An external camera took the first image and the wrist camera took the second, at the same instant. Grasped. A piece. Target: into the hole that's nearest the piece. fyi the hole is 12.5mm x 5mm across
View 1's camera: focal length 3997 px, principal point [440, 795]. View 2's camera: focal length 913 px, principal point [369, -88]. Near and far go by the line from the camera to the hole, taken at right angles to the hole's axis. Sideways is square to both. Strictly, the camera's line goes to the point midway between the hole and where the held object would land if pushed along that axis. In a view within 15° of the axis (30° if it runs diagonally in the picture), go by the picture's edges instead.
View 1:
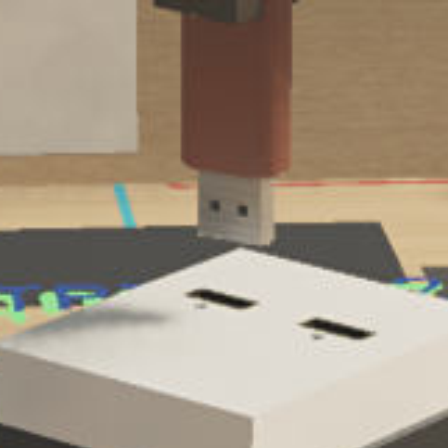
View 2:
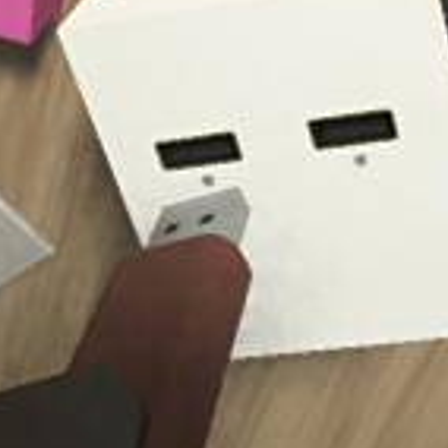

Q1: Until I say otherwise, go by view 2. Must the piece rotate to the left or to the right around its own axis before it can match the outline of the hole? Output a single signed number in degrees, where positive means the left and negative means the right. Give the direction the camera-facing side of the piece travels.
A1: -9
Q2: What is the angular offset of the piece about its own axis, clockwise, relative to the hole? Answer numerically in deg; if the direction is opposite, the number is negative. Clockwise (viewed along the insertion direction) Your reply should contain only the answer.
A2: -9
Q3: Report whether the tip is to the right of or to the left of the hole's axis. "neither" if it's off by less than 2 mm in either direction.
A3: Right
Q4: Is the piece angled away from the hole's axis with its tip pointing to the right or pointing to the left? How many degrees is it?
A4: 0°
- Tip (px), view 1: [235, 238]
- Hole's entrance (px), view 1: [221, 299]
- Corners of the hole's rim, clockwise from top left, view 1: [182, 295], [201, 287], [260, 303], [241, 310]
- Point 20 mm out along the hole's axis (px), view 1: [221, 182]
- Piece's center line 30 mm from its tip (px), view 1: [236, 58]
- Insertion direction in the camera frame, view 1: [-0.03, 0.90, 0.43]
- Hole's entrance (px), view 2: [198, 151]
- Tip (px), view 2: [207, 207]
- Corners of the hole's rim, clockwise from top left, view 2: [155, 143], [232, 132], [242, 159], [165, 170]
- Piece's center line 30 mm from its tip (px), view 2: [138, 393]
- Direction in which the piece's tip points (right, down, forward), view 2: [0.09, -0.38, 0.92]
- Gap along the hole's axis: 11.7 mm
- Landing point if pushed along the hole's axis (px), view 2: [226, 155]
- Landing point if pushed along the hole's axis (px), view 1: [235, 306]
